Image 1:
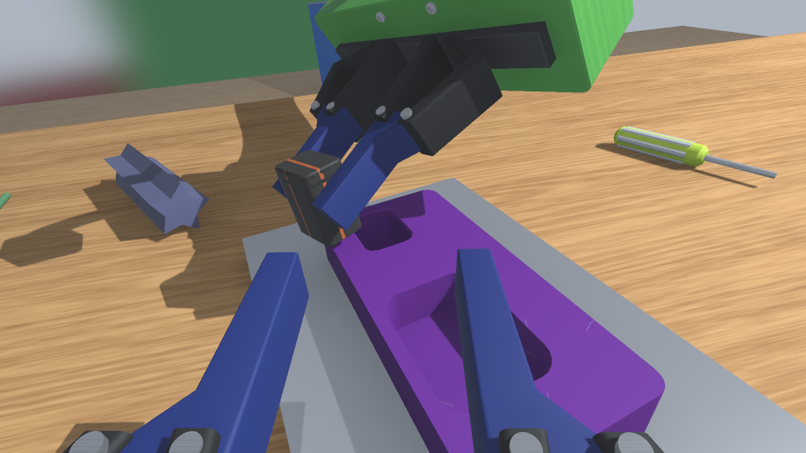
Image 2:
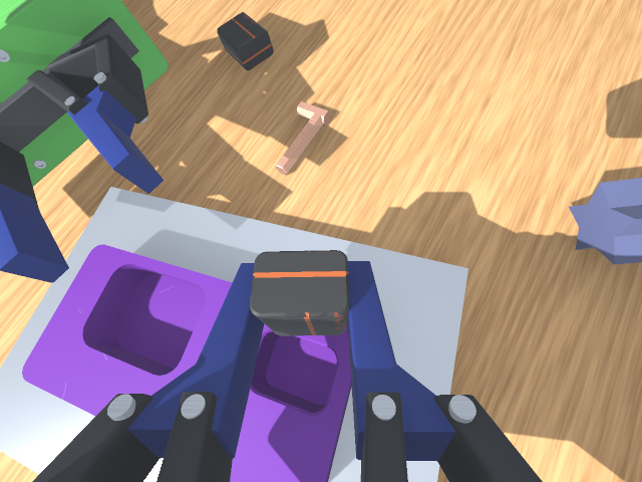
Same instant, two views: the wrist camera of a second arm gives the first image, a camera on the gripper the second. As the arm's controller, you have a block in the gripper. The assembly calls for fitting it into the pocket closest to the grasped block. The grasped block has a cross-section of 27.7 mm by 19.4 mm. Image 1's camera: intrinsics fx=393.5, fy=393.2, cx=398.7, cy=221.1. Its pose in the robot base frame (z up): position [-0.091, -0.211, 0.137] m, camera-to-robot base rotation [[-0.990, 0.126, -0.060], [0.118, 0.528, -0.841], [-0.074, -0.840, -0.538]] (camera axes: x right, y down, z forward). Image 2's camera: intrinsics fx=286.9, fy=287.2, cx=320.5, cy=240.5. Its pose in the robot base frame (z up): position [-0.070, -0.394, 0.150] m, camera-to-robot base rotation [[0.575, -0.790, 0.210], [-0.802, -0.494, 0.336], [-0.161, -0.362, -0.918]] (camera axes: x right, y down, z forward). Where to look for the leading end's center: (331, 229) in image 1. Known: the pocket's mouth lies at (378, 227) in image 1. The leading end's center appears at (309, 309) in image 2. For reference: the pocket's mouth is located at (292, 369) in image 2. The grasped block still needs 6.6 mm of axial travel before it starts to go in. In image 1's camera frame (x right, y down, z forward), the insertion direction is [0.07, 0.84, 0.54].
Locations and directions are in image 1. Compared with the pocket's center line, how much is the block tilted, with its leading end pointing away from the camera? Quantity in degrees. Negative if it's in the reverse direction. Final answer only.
-3
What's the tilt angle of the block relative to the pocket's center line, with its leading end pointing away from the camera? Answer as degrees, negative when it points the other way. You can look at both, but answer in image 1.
-3
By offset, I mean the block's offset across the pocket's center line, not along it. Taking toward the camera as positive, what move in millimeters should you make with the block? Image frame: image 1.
-4.7 mm
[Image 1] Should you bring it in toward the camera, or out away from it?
Out away from it
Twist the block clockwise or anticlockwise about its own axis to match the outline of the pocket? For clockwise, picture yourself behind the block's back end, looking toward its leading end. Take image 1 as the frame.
Clockwise
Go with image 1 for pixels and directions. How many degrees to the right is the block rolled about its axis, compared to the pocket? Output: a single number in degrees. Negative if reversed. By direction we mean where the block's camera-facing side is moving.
18
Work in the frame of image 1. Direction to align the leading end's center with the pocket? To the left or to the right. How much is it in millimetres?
Right, 22.3 mm
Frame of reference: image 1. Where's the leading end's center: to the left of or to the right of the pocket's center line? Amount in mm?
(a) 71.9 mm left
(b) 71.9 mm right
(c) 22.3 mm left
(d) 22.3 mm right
c
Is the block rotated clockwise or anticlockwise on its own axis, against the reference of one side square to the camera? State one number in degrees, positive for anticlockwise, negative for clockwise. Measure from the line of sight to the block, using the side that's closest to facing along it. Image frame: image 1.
24
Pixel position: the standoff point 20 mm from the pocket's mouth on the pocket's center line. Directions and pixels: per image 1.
(374, 191)
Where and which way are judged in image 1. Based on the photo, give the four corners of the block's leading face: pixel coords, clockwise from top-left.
(301, 231), (331, 212), (362, 226), (330, 247)
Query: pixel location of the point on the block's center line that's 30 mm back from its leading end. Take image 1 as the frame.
(309, 170)
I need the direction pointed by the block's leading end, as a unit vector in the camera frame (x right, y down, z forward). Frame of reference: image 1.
[0.22, 0.83, 0.51]
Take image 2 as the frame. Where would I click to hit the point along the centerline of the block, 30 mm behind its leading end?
(301, 285)
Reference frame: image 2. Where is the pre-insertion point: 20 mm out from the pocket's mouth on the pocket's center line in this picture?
(276, 372)
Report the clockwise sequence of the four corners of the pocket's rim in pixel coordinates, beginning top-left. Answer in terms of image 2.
(266, 326), (339, 351), (322, 417), (245, 387)
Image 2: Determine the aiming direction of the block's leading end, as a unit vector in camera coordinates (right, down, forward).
[0.05, 0.45, 0.89]
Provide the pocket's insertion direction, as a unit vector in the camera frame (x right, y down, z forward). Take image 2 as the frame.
[0.16, 0.36, 0.92]
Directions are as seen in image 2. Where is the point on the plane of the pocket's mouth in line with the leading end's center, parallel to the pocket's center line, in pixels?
(313, 312)
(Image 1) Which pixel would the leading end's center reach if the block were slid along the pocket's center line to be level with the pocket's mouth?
(333, 240)
